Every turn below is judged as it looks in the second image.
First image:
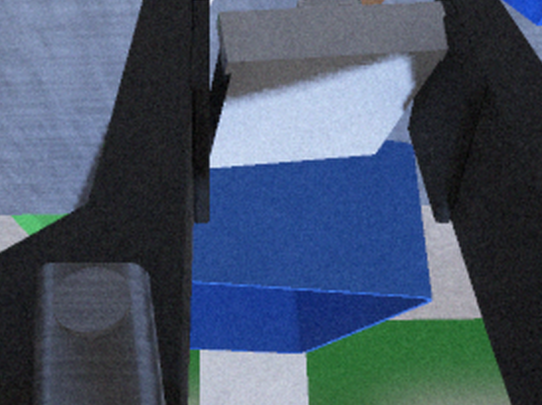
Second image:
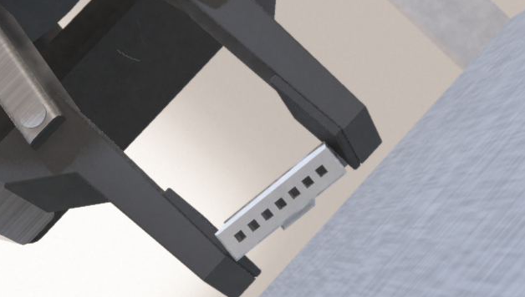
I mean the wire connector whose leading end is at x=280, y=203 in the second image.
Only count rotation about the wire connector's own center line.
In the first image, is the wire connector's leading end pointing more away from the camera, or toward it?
away

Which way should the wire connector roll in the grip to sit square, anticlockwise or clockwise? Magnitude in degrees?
8° anticlockwise

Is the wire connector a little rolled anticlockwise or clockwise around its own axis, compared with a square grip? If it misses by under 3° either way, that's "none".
clockwise
